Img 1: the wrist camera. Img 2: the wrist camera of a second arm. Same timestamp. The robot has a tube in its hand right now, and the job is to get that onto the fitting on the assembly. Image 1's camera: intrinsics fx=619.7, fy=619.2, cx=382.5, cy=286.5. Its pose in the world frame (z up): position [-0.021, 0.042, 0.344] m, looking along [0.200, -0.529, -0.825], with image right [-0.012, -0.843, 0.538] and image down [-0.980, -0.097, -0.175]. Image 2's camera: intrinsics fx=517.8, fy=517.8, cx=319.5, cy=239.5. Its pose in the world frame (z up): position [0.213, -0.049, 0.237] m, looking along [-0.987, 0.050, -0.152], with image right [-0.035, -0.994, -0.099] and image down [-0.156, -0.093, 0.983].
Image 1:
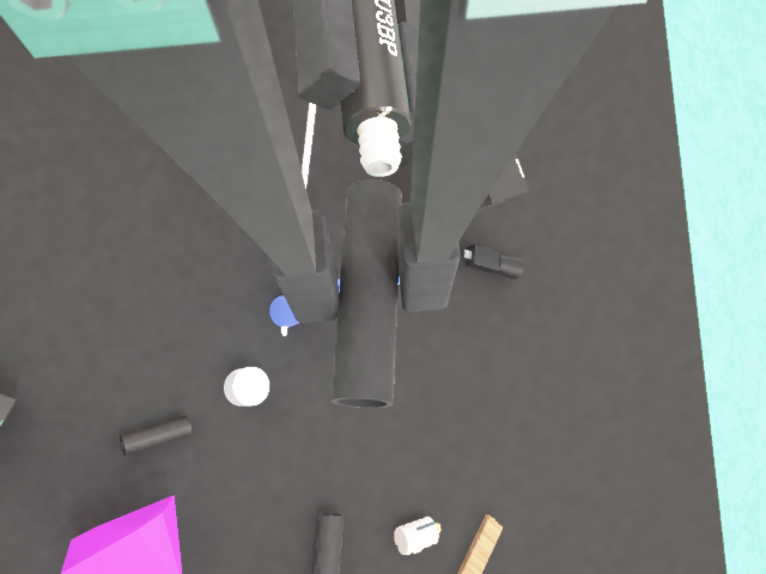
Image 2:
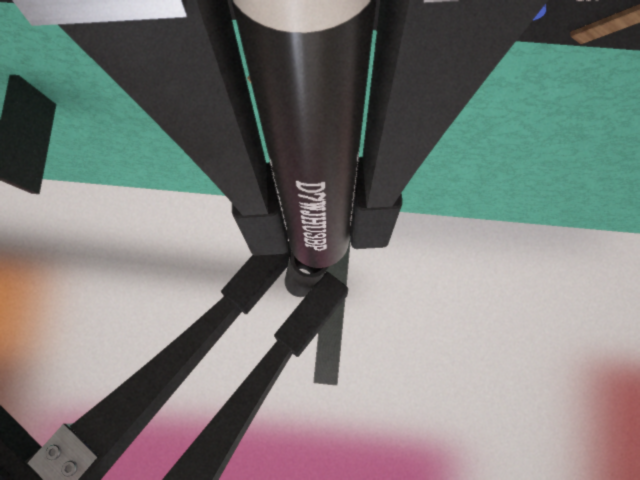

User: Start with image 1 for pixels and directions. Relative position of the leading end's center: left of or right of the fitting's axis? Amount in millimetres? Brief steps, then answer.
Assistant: Leading end at (374, 192), fitting at (381, 168)
Gap along the axis ≈ 8.0 mm
Pushed straight on, it lands at (371, 165)
Its miss has a component of 10.1 px left
Scale that way ≈ 3.8 px/mm
Offset = 10.1 / 3.8 = 2.7 mm
Final answer: Left, 2.7 mm
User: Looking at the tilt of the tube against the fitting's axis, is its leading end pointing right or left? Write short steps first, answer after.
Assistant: Leading end at (374, 192)
50 mm back along its center line: (363, 385)
If it were straight, that would be at (395, 384)
The difference has a component of 32.1 px left
At about 4.34 px/mm, that's 32.1 / 4.34 = 7.4 mm
Its back end leans asin(7.4 / 50) = 9° that way, so its leading end points right
Final answer: Right
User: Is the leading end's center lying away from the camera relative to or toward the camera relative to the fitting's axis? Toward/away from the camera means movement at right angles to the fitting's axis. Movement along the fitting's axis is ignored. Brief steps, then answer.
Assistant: Image 1: leading end at (374, 192), fitting at (381, 168)
Image 2: leading end at (310, 257), fitting at (319, 251)
Let g be the gap along the axis, d the offset away from image 1's camera, and s the offset to the right in image 1
s ≈ -2.7 mm
In image 1 it looks 5.9 mm out along the axis: 0.86 g + 0.5 d = 5.9
In image 2 it looks 2.0 mm out along the axis: 0.3 g - 0.69 d + 0.66 s = 2.0
Solving: g = 8.0 mm, d = -2.0 mm
Final answer: Toward
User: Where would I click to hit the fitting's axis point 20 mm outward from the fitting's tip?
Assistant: (389, 237)
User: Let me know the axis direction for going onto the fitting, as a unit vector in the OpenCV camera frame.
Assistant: [-0.10, -0.94, 0.33]
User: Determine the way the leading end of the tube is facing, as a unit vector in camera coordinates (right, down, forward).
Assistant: [0.05, -0.94, 0.34]
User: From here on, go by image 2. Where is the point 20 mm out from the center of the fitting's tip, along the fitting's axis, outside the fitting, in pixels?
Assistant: (320, 267)
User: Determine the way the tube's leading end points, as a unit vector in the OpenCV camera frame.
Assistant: [0.10, -0.23, -0.97]
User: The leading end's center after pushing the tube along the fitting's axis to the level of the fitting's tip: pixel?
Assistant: (309, 250)
